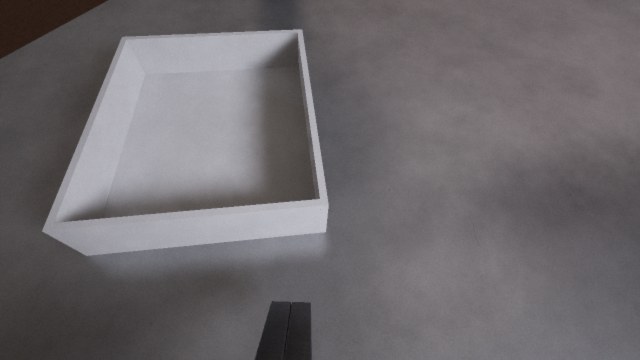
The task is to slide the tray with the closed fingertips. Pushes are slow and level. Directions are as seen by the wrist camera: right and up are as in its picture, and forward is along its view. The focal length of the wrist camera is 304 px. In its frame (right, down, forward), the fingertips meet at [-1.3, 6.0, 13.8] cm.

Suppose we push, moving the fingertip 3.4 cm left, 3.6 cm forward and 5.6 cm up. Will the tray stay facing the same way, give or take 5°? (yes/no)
yes

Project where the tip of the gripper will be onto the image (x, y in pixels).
[236, 186]

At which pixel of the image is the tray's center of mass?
[215, 130]

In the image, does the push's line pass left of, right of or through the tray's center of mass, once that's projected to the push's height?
Through it
